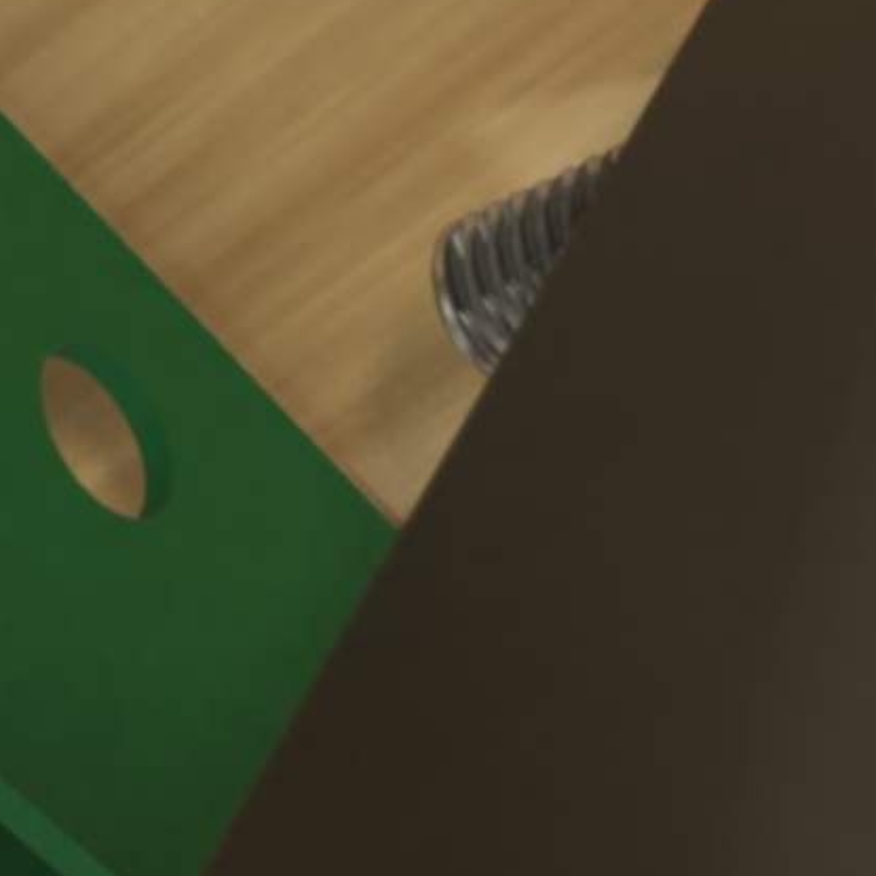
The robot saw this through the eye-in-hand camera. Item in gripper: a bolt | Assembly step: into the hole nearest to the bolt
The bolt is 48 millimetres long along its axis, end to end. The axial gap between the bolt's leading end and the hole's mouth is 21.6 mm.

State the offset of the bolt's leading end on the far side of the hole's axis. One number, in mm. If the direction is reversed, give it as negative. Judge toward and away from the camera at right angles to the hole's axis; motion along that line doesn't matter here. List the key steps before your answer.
Tip at (486, 305), hole at (108, 428)
Gap along the axis ≈ 21.6 mm
Pushed straight in, it lands at (153, 476)
Its miss has a component of 17.1 px farther from the camera
Scale that way ≈ 9.85 px/mm
Offset = 17.1 / 9.85 = 1.7 mm
Answer: 1.7
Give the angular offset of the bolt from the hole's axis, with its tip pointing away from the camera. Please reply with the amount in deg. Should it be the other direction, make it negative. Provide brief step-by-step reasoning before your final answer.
If it were straight, the bolt would be seen about 67° from end-on
It's seen about 59° from end-on
Its rear end leans 67 - 59 = 8° closer to the camera, so its tip points farther from the camera
Answer: 8
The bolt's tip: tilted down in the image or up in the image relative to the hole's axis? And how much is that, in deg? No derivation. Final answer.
2 deg up
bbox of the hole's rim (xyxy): [41, 341, 172, 517]
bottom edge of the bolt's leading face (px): (525, 385)
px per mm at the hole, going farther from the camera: 10.0
